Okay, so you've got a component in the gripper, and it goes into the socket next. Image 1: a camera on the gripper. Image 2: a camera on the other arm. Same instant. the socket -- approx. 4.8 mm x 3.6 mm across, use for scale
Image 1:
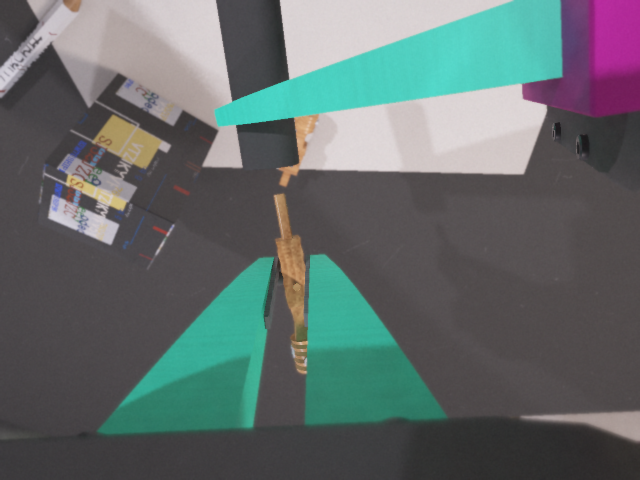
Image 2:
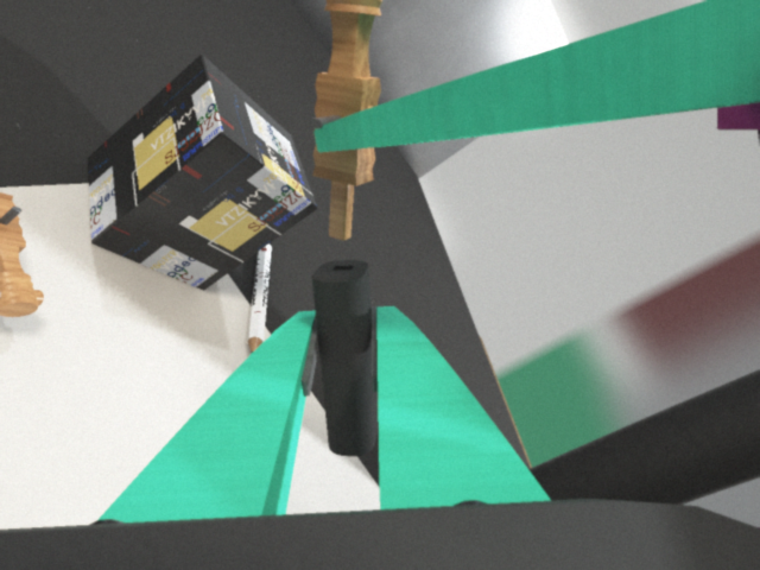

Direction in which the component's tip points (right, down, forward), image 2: [-0.09, 0.89, 0.45]
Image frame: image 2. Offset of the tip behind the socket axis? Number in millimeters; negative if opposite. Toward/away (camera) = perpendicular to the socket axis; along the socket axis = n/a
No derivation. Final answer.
-3.1
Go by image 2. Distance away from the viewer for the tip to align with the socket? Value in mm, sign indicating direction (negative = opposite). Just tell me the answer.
3.1
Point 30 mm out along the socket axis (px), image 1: [279, 261]
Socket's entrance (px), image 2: [343, 267]
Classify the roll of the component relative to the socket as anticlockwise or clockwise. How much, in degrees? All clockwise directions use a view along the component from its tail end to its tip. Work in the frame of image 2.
20° clockwise
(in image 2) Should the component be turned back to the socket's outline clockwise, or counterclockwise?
counterclockwise
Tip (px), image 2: [339, 236]
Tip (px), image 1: [279, 194]
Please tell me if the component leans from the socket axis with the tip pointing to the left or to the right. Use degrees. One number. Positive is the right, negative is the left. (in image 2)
-7
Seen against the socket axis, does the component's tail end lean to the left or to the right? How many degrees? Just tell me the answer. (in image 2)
7° right
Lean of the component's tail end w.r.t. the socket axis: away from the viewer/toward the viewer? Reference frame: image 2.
Toward
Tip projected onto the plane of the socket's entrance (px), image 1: [275, 166]
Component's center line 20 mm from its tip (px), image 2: [344, 146]
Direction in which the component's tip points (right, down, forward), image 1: [-0.17, -0.98, -0.13]
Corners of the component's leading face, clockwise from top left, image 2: [327, 236], [335, 232], [351, 237], [344, 241]
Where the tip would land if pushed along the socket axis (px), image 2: [342, 271]
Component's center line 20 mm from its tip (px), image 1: [291, 259]
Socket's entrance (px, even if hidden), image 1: [266, 166]
